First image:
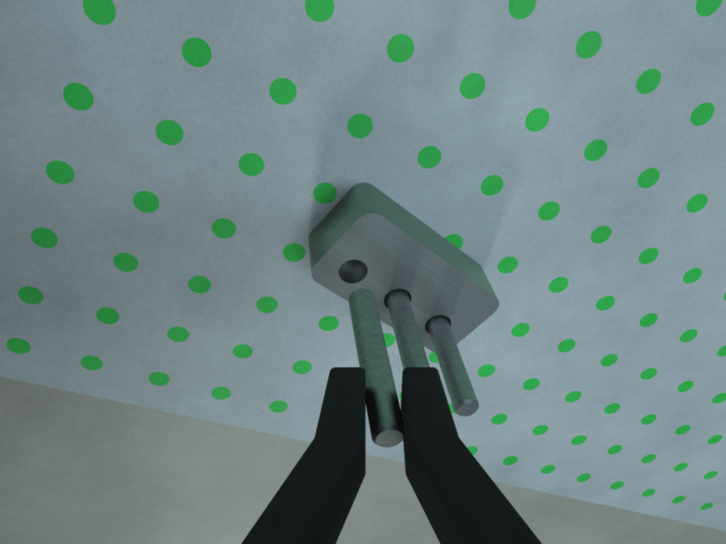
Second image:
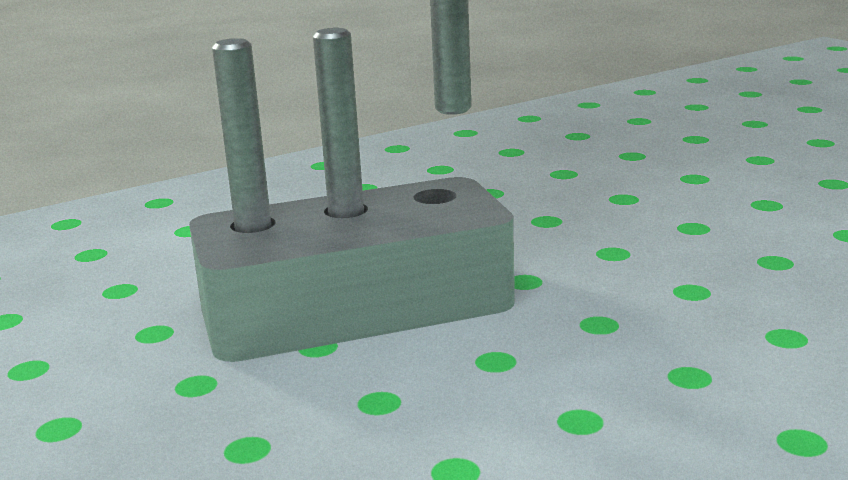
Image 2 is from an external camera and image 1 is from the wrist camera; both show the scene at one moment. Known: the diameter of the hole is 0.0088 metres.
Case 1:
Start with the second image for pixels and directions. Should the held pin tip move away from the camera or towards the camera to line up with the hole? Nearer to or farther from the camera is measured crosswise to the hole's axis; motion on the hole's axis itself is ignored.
away

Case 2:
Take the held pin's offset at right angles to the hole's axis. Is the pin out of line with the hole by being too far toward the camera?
Yes
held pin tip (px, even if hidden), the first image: (361, 297)
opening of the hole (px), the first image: (353, 271)
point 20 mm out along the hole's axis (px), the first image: (361, 315)
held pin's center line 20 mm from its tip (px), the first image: (371, 349)
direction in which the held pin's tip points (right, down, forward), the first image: [-0.13, -0.59, 0.80]
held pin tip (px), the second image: (453, 110)
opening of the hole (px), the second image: (435, 196)
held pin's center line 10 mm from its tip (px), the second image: (451, 59)
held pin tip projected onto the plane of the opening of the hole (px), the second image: (456, 200)
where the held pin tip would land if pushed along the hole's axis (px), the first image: (353, 257)

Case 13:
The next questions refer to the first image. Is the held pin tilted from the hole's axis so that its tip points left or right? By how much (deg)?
0°
